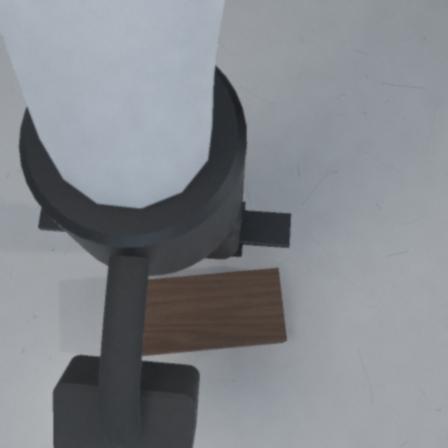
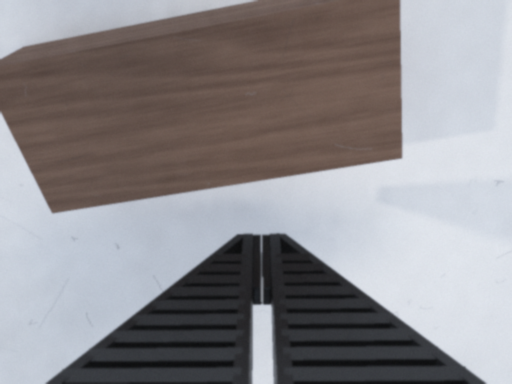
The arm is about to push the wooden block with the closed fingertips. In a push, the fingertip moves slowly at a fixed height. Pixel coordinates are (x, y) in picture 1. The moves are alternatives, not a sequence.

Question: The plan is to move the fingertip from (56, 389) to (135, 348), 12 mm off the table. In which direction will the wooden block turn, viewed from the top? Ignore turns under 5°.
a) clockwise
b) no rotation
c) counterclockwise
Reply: b

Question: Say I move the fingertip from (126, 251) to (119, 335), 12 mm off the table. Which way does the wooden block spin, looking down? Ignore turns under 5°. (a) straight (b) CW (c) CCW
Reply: c

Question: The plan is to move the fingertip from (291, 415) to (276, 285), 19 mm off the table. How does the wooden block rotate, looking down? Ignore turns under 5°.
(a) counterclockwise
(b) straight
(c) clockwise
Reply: a
